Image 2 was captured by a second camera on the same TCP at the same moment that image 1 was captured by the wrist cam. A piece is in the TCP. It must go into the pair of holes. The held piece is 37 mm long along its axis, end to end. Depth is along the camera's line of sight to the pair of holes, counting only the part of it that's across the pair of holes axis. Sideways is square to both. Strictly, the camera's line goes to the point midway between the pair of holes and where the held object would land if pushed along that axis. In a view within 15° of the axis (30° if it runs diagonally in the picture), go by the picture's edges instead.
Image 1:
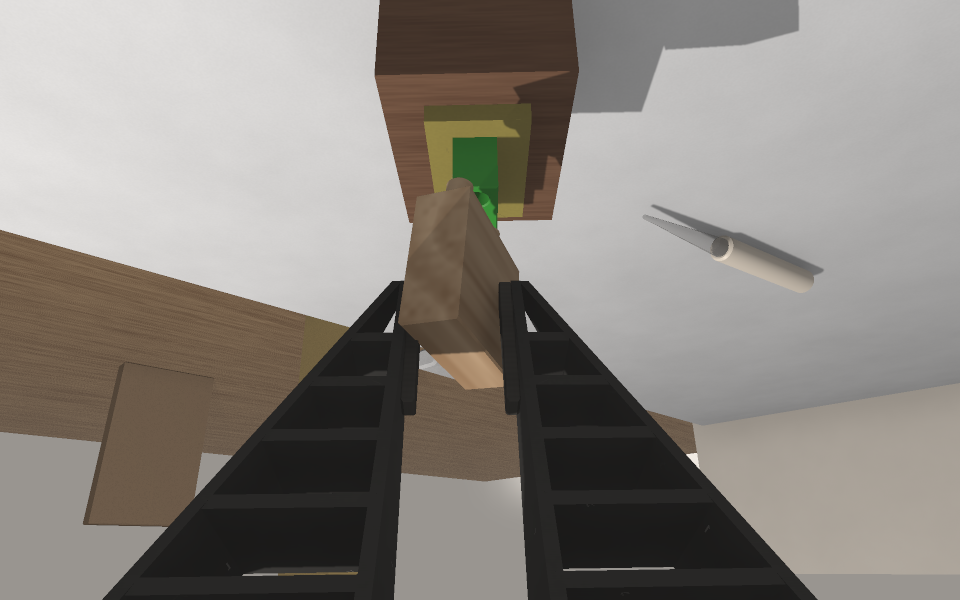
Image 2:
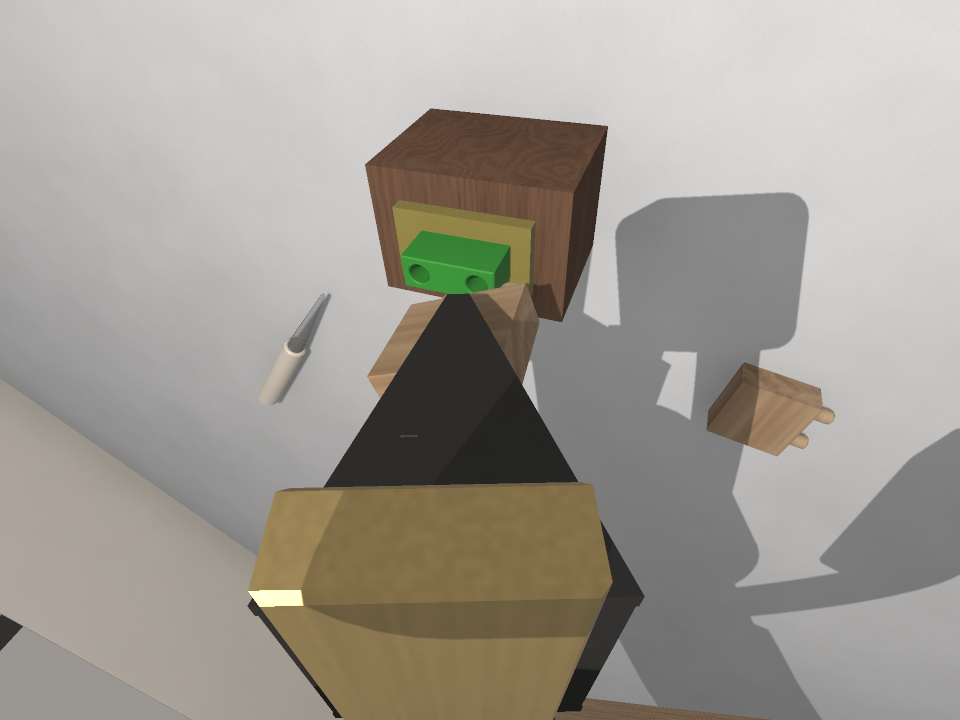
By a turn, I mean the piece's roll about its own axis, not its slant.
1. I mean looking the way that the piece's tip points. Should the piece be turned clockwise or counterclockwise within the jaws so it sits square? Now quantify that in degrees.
clockwise, 22.2 degrees
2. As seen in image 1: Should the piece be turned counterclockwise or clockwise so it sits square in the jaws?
clockwise
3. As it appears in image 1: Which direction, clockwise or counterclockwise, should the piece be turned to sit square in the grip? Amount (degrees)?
clockwise, 22.2 degrees
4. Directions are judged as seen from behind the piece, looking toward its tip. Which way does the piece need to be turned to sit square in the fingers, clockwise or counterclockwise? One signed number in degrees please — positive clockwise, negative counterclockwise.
22.2
